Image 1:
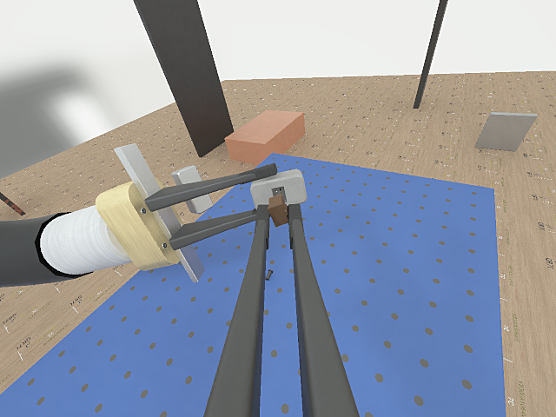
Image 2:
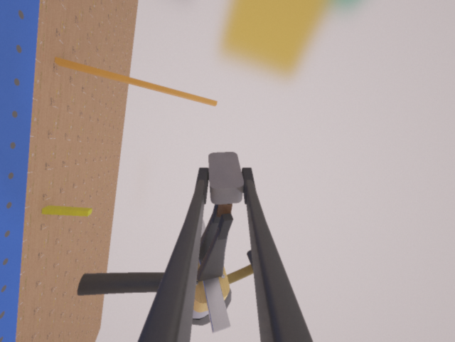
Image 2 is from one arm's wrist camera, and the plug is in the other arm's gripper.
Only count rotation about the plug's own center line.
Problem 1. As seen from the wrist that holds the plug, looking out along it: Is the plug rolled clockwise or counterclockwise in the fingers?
counterclockwise
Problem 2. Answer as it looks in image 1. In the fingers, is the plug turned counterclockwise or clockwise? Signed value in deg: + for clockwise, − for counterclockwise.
-20
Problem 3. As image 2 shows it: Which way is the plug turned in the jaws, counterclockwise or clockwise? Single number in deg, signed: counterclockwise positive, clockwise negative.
-20
